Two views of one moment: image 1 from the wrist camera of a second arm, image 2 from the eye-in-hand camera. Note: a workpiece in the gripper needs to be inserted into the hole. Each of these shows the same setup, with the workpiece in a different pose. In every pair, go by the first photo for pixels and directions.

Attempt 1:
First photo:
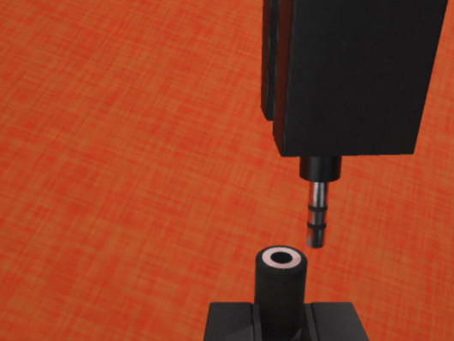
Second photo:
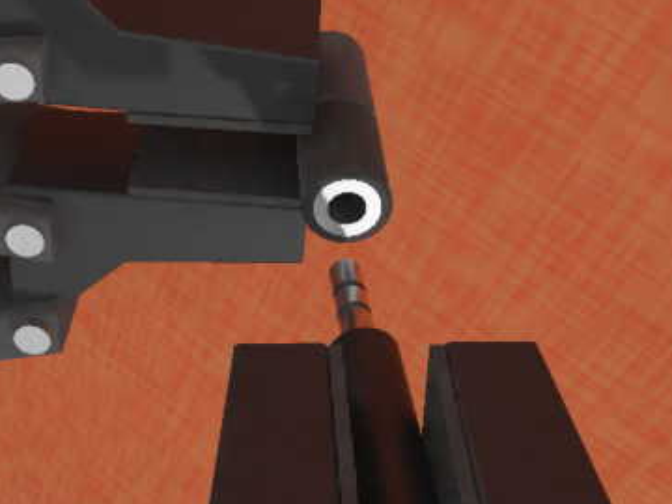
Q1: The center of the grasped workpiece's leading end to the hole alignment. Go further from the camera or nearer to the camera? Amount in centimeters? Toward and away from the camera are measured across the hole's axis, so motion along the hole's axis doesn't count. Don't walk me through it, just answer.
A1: Nearer, 0.11 cm

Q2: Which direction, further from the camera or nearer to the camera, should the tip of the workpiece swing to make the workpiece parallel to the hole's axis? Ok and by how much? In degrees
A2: Further, 3°

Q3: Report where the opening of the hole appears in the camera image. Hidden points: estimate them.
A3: [281, 257]

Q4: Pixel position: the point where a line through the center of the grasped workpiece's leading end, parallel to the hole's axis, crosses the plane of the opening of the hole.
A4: [314, 257]

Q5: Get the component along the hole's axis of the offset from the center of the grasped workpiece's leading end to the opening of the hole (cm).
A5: 0.26 cm

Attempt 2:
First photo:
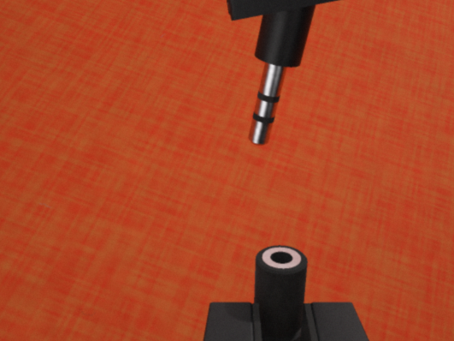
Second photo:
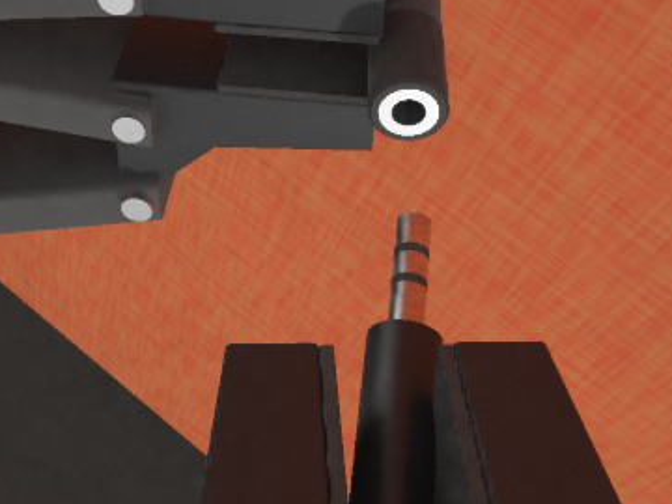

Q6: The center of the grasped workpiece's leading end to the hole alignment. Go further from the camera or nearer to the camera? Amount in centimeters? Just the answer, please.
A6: Further, 0.09 cm

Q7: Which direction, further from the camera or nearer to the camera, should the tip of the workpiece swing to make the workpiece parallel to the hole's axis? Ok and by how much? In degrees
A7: Nearer, 4°

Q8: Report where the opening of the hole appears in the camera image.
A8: [281, 257]

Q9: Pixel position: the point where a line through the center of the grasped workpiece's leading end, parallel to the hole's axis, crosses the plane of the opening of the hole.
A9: [254, 259]

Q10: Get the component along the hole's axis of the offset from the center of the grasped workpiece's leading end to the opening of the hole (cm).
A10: 2.30 cm

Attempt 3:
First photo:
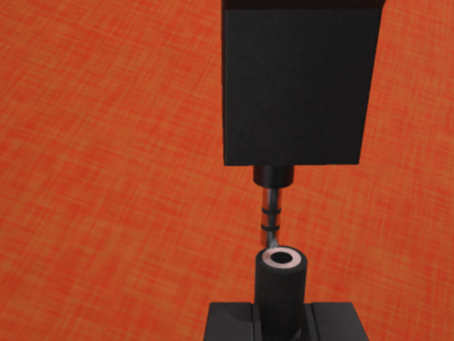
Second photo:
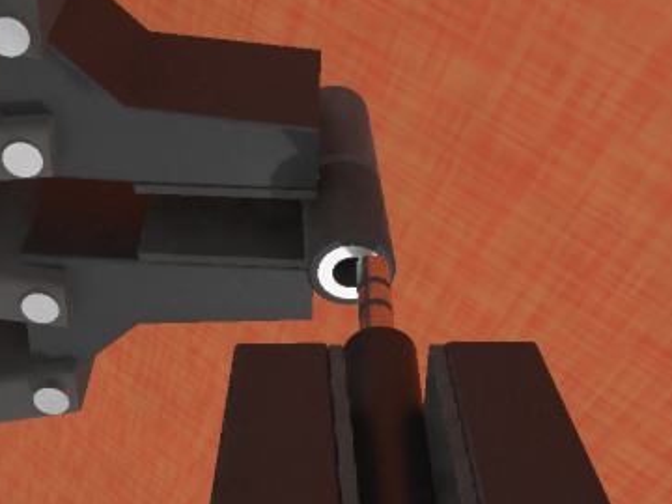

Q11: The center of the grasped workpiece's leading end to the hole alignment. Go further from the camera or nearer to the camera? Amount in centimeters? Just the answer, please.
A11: Nearer, 0.17 cm

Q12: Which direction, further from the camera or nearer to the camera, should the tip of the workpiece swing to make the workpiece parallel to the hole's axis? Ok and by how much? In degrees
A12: Nearer, 2°

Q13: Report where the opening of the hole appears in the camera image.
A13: [281, 257]

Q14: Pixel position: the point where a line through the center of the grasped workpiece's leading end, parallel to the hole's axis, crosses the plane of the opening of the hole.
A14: [269, 252]

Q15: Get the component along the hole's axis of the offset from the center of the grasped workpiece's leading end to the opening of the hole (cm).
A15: 0.14 cm

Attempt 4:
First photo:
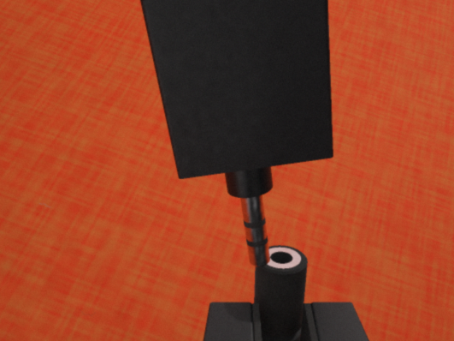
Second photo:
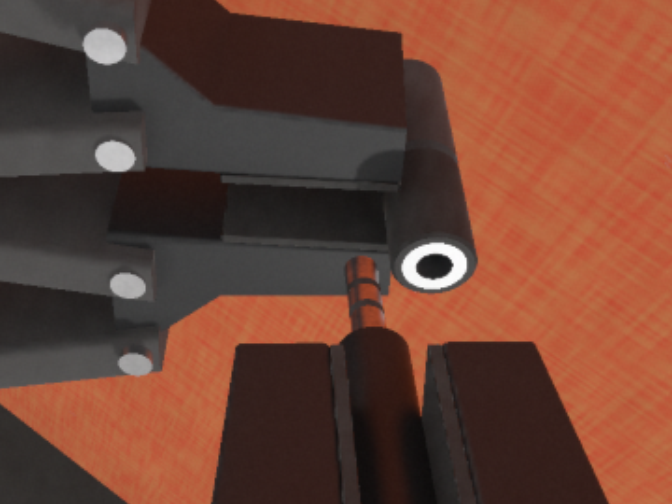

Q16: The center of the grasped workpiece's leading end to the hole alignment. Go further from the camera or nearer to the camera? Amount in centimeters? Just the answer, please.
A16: Further, 0.94 cm

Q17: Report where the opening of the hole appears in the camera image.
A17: [281, 257]

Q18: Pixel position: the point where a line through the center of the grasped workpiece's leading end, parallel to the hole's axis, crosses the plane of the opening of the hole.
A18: [259, 286]

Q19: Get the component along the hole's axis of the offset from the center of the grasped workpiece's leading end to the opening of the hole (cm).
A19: 0.47 cm
